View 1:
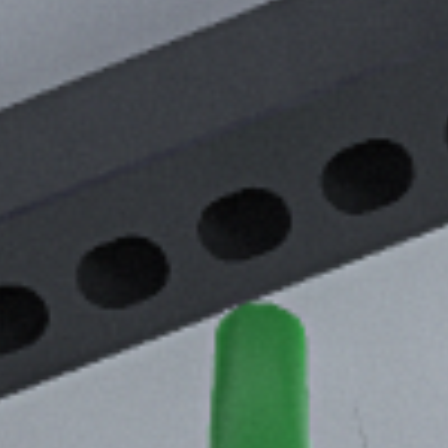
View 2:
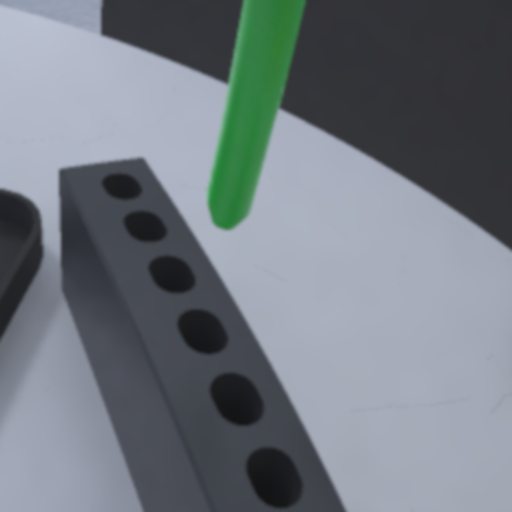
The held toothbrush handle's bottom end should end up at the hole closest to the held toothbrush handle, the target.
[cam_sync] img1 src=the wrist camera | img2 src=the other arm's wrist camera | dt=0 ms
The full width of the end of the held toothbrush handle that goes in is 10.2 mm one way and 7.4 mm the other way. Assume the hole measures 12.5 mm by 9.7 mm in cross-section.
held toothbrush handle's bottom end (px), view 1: [260, 319]
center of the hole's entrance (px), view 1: [244, 225]
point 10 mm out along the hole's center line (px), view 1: [245, 257]
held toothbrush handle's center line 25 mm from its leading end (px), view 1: [259, 438]
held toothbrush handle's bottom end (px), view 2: [224, 218]
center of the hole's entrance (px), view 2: [202, 330]
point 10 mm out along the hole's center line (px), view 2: [211, 297]
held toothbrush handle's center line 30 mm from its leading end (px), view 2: [260, 64]
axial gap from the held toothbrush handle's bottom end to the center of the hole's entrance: 2.8 cm
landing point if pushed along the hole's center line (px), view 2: [199, 325]
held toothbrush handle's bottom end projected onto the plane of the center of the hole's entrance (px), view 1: [255, 220]

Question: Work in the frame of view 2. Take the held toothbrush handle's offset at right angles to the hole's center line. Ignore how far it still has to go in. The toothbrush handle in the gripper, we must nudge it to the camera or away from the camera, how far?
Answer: To the camera, 1 mm.

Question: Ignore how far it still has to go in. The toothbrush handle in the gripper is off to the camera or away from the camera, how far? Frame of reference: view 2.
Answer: Away from the camera, 1 mm.

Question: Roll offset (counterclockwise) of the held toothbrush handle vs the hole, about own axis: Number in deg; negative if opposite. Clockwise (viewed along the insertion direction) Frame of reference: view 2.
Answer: -24

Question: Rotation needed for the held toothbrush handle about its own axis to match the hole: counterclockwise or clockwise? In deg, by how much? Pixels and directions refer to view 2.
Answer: counterclockwise, 24 deg

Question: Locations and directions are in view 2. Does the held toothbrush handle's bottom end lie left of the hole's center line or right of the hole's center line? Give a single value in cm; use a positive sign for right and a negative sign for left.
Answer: -0.1

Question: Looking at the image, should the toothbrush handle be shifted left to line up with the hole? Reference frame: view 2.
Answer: No

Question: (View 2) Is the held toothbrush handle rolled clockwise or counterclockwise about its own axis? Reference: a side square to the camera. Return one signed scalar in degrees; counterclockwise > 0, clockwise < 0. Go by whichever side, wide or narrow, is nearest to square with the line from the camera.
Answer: +10

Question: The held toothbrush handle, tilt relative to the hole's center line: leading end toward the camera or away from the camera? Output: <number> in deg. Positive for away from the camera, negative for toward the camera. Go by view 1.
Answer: -1

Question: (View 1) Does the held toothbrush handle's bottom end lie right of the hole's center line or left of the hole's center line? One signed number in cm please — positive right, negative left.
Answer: +0.2
